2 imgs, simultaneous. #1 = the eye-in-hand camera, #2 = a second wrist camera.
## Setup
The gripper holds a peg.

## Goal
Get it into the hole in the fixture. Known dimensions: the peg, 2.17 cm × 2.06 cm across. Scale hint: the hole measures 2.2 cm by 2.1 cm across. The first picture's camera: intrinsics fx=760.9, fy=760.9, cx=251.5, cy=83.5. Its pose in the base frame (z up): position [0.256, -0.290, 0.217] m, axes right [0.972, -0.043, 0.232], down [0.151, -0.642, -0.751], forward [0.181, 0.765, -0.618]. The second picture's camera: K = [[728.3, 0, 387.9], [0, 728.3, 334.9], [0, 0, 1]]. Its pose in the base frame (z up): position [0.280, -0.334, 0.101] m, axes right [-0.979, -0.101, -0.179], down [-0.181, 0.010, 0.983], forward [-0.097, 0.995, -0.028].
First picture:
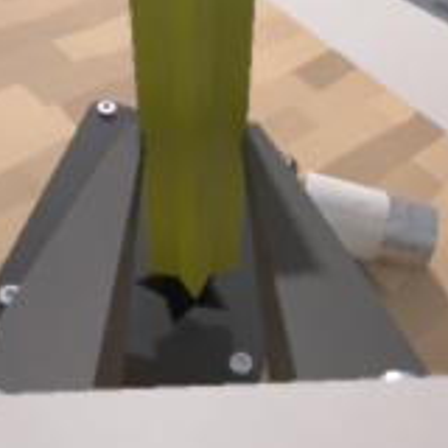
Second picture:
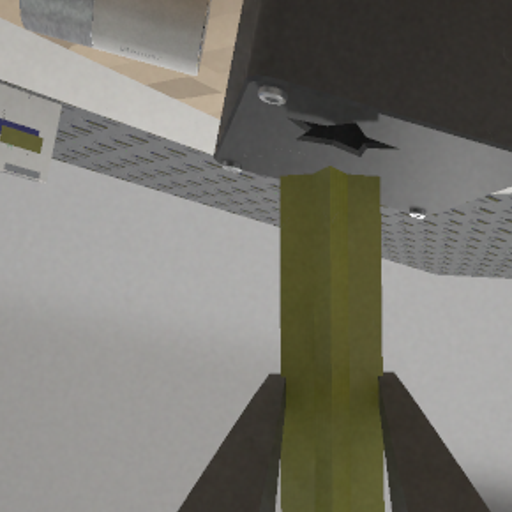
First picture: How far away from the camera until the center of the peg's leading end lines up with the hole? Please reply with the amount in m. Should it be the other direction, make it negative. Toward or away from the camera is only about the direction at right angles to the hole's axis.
-0.0010
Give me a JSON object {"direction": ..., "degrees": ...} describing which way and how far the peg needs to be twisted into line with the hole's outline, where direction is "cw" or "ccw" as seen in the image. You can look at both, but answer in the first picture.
{"direction": "cw", "degrees": 15}
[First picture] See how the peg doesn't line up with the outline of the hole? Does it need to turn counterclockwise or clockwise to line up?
clockwise
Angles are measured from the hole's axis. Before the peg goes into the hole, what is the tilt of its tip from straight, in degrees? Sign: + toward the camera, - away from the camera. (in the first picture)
-5°
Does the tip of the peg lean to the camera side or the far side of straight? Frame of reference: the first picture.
It leans to the far side, by 5°.
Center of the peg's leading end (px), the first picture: (194,258)
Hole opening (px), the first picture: (186,283)
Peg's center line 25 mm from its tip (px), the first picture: (193,193)
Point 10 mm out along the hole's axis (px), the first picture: (193,259)
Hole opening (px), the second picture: (339,137)
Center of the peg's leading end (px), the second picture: (330,180)
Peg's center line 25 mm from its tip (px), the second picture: (331,293)
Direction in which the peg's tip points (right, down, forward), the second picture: [-0.01, -1.00, 0.05]
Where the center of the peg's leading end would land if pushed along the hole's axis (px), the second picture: (338,138)
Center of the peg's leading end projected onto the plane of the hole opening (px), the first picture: (187,280)
